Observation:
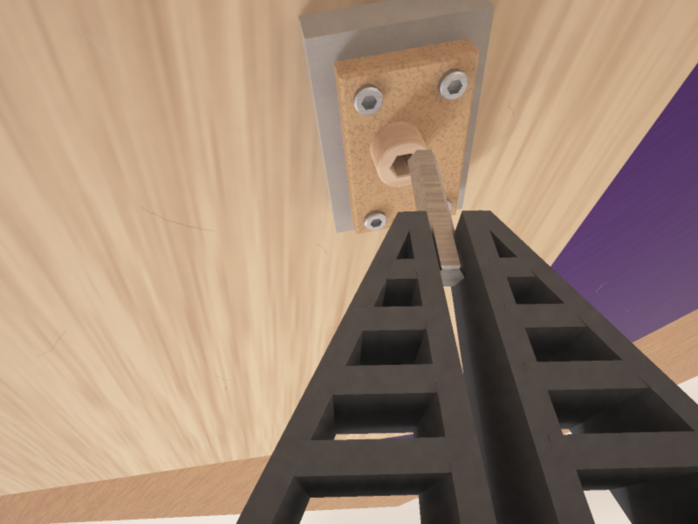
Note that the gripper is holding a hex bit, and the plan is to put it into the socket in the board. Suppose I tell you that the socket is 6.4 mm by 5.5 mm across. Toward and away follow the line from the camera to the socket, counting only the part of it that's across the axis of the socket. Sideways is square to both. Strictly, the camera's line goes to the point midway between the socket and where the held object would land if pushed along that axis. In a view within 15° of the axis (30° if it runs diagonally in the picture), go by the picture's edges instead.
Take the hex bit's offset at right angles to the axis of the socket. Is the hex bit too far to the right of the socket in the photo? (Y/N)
Y

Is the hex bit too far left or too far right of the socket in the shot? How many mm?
Right, 4 mm

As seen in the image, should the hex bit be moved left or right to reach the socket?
Left

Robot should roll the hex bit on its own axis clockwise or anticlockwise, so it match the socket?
anticlockwise

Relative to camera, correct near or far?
Far

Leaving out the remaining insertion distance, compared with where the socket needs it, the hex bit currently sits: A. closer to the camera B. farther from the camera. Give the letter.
A

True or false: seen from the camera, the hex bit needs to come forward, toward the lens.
False

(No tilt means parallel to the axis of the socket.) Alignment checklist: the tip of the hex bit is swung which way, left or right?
right

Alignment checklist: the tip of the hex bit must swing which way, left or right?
left

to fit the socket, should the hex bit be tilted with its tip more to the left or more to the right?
left
